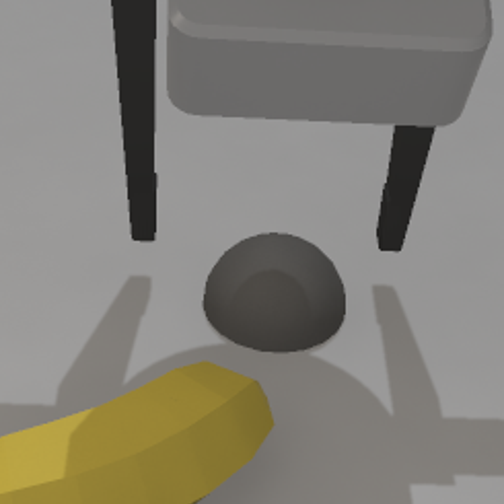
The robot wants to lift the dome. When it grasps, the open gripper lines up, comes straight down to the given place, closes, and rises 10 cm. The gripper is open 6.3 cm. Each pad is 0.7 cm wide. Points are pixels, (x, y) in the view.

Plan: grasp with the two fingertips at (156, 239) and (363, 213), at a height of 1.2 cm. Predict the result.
The fingers miss it, and close on air.
